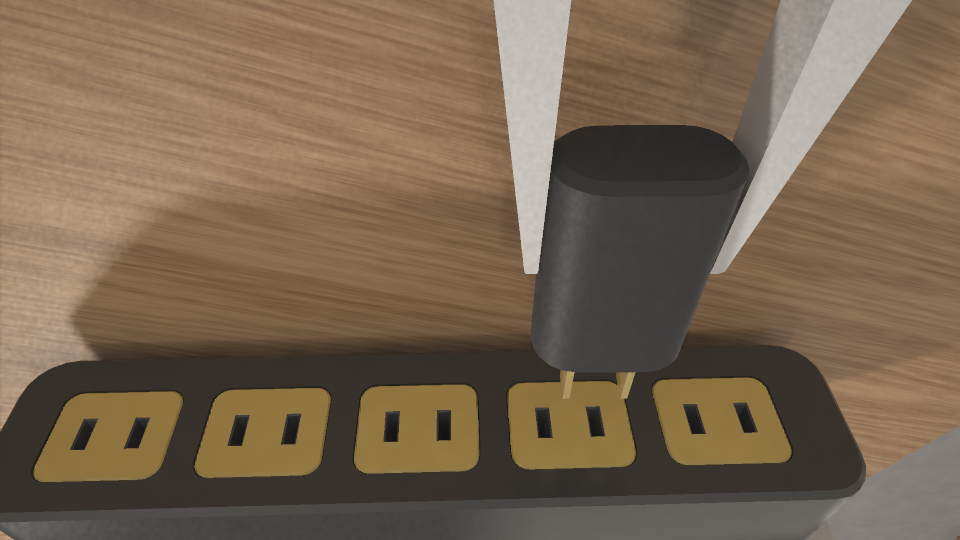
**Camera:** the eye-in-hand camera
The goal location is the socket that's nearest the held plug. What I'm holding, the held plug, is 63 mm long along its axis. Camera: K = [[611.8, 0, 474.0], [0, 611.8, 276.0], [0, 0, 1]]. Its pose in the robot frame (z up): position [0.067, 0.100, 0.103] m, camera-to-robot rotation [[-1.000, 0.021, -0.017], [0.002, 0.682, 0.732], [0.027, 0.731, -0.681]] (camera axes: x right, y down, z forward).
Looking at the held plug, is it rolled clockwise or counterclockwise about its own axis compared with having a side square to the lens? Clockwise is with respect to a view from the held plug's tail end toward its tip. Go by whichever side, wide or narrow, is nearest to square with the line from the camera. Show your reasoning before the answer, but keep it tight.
Across its tip, its midline runs from (561, 387) to (624, 387)
Square to the camera, that would run from (561, 379) to (624, 395)
So it's rolled about 19° counterclockwise
So: counterclockwise

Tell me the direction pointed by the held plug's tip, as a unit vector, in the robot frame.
[-0.01, 1.00, 0.01]

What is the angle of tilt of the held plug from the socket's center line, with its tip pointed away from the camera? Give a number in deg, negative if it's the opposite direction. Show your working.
If it were straight, the held plug would be seen about 34° from end-on
It's seen about 35° from end-on
Its tail end leans 35 - 34 = 1° away from the camera, so its tip points toward the camera
So: -1

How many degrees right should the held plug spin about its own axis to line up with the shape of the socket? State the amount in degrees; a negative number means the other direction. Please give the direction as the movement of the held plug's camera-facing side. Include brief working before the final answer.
Across its tip, its midline runs from (561, 387) to (624, 387)
Matched to the socket, that would run from (561, 388) to (624, 386)
So it's rolled about 2° left
So: 2

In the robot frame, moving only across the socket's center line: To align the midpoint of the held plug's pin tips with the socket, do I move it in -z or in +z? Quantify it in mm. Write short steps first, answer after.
Move right ≈ -3.4 mm, along [-0.94, 0.00, 0.34]
Move away from the camera ≈ -0.1 mm, along [-0.34, 0.00, -0.94]
z: -3.4 × 0.34 + -0.1 × -0.94 = -1.1 mm
So: -z, 1.1 mm

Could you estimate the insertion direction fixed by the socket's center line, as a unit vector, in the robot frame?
[0.00, 1.00, 0.00]

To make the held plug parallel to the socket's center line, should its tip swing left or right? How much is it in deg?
left, 1°
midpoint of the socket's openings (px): (569, 421)
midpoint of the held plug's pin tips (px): (592, 387)
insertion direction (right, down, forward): [0.00, 0.68, 0.73]

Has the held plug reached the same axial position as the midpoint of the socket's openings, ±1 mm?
no
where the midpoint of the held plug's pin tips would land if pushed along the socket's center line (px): (583, 425)
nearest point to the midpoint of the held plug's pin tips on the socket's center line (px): (577, 383)
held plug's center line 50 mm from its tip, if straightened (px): (635, 220)
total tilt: 1°
